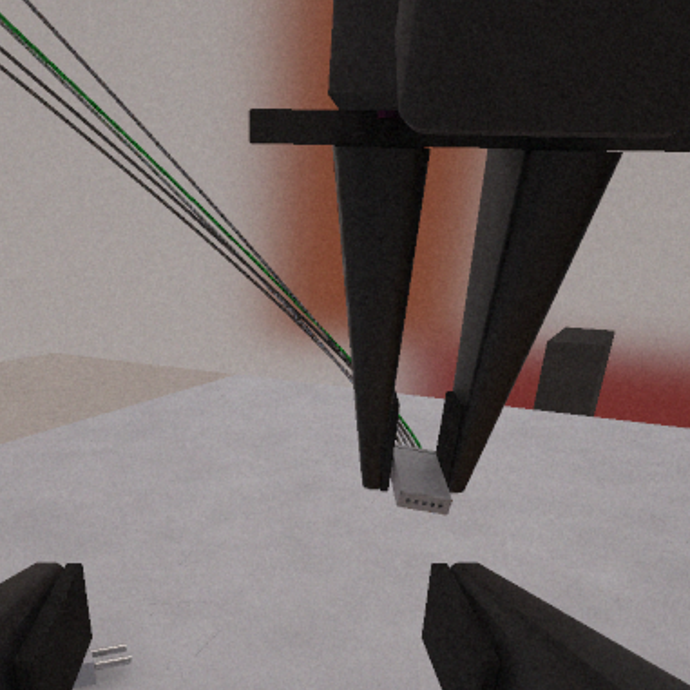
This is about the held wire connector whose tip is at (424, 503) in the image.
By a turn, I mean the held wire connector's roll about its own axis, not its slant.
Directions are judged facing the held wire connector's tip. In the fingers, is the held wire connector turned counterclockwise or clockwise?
clockwise

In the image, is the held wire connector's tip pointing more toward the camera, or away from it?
toward

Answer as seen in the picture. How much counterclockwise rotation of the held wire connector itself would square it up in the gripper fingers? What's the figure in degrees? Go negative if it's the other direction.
8

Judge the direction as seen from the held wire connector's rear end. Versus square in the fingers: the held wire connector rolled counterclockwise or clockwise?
counterclockwise
